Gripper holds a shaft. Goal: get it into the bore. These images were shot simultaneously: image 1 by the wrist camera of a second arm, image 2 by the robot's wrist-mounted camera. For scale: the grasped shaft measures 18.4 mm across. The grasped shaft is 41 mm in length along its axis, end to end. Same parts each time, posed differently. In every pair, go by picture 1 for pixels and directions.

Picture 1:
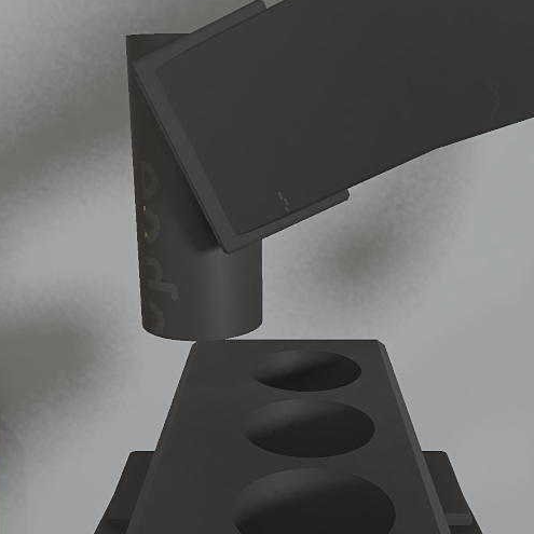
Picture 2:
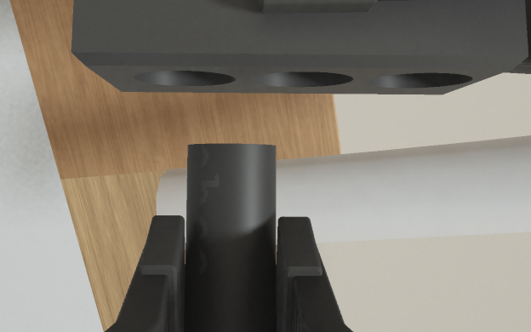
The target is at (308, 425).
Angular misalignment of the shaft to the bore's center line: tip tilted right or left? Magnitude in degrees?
0°
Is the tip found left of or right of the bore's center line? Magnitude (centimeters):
left, 1.54 cm
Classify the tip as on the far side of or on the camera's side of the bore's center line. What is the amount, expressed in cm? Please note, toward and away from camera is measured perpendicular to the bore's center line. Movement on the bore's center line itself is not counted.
far side, 1.36 cm
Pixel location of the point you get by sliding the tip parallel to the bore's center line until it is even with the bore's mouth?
(205, 390)

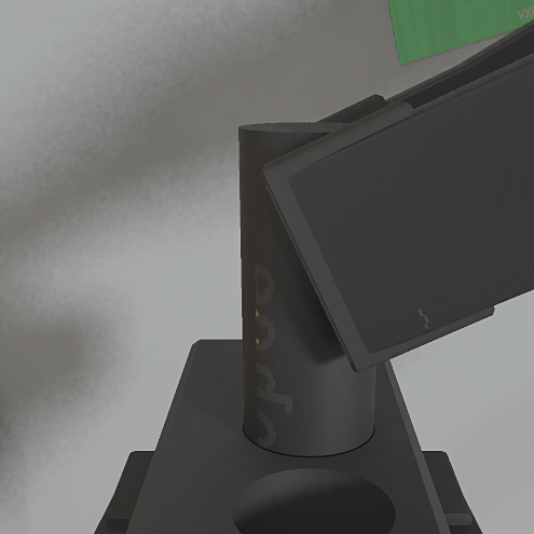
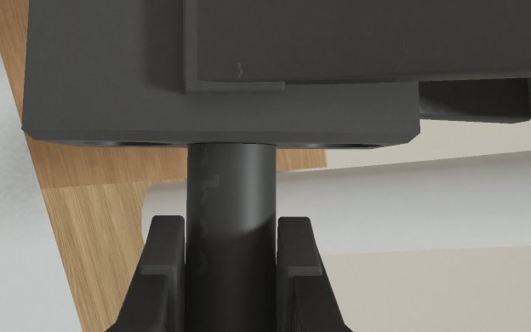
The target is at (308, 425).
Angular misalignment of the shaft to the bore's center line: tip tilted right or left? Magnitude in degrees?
0°
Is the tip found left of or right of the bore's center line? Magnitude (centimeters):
0.00 cm
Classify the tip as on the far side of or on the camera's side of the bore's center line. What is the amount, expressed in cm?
0.00 cm
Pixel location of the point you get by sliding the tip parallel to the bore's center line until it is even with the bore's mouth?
(308, 425)
